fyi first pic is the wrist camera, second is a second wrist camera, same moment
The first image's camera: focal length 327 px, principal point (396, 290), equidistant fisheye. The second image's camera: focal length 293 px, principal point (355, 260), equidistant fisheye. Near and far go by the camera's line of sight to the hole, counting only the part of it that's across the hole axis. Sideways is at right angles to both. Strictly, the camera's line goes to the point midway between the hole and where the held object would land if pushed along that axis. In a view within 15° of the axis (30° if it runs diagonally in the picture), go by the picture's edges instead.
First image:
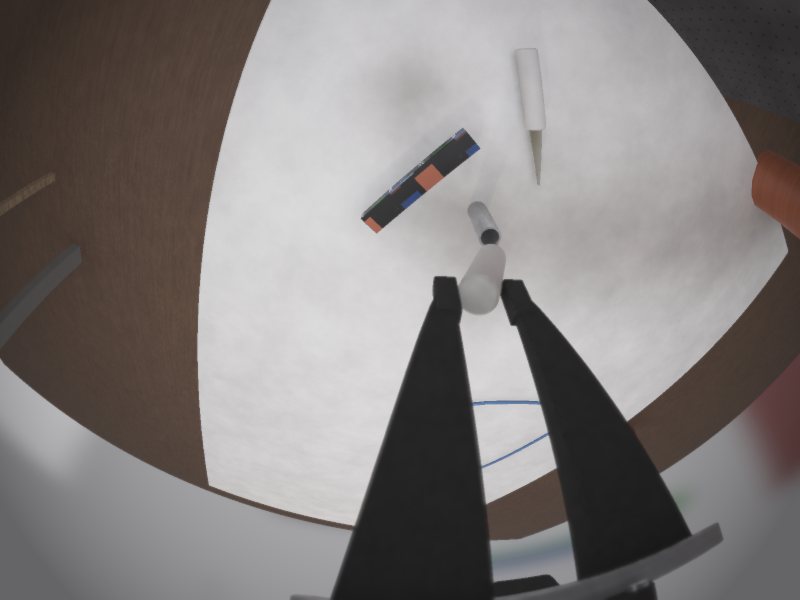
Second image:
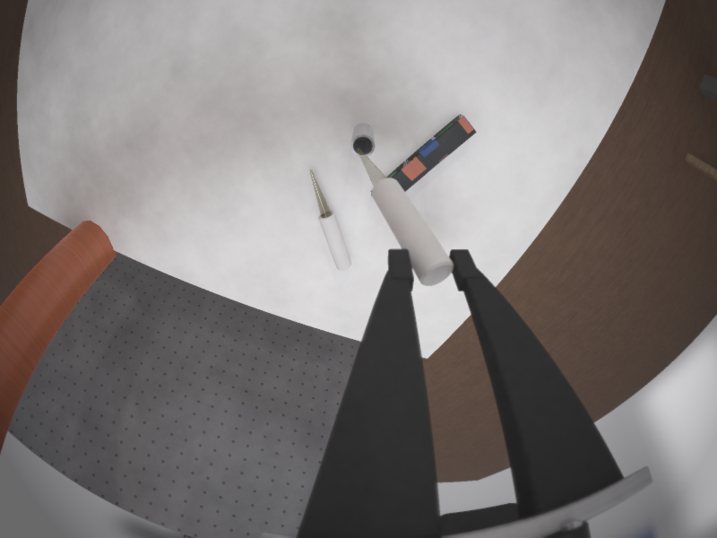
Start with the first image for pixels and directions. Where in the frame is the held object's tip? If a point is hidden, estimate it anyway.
(496, 242)
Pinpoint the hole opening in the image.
(490, 237)
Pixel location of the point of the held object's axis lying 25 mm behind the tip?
(494, 250)
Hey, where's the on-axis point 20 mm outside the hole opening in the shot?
(496, 251)
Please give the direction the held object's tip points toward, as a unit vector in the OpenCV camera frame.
[0.35, -0.32, 0.88]
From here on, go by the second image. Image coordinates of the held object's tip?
(358, 149)
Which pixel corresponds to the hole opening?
(362, 146)
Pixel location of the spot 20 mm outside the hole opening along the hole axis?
(362, 153)
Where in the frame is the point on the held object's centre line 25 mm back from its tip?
(371, 168)
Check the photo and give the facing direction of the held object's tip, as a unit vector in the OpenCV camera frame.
[-0.31, -0.75, 0.59]
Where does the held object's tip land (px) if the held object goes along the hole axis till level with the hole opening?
(358, 146)
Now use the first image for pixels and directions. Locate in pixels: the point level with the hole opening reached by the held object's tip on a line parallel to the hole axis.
(494, 237)
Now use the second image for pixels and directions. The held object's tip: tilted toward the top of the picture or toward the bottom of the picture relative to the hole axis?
Up
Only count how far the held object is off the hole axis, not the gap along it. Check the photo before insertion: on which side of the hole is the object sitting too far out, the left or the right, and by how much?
The left, 3.1 mm
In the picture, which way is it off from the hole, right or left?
left
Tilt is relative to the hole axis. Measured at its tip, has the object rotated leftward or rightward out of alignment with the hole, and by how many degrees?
Leftward, 20°
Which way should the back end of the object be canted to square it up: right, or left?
It should be canted left.
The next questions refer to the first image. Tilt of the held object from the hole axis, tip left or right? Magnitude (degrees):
8° right
